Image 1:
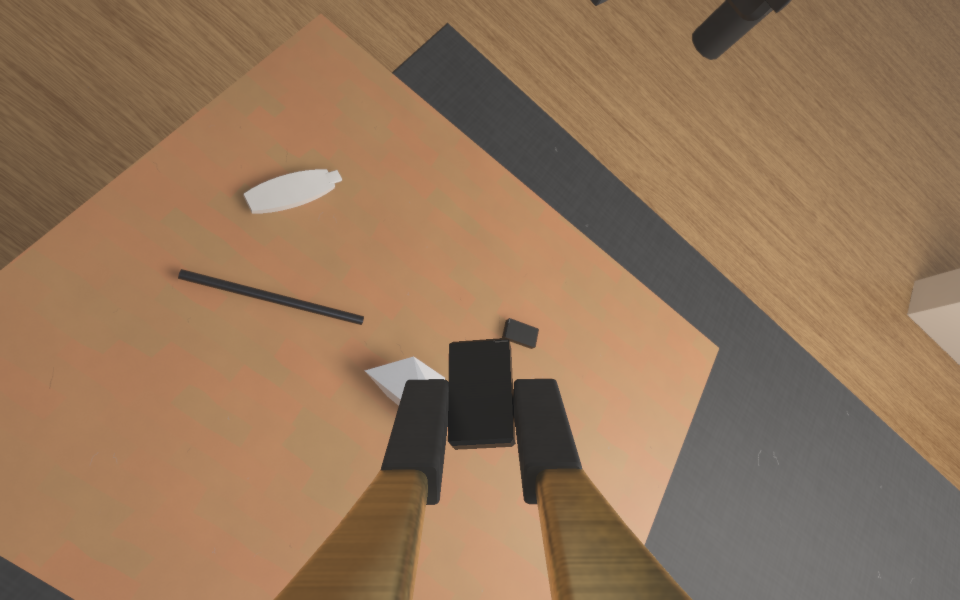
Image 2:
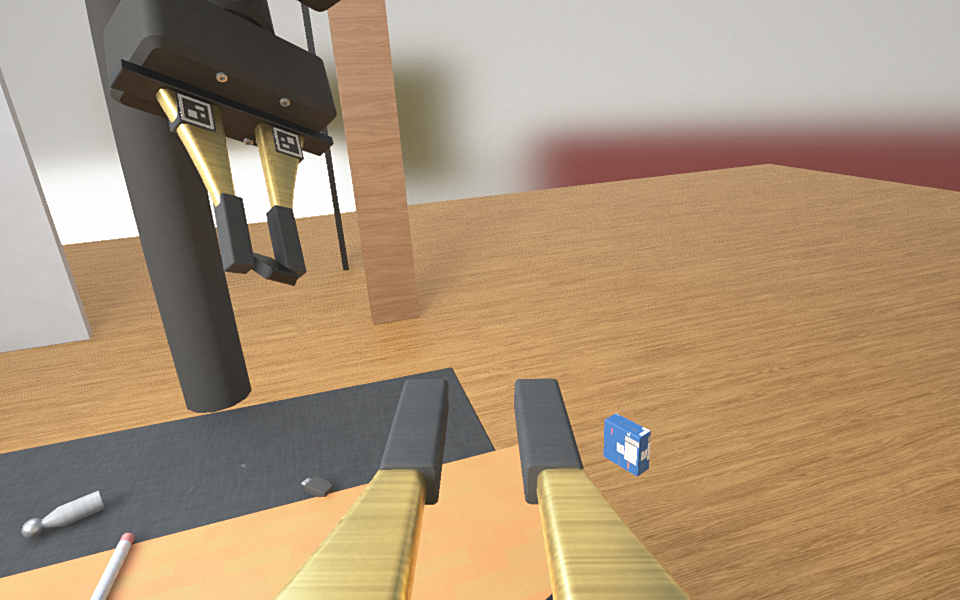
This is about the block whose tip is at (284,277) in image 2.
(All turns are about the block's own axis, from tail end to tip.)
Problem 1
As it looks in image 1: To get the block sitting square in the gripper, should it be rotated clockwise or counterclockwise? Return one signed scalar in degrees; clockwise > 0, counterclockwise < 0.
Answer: 8
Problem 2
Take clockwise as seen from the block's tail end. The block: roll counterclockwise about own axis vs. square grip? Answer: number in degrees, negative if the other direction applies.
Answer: 8
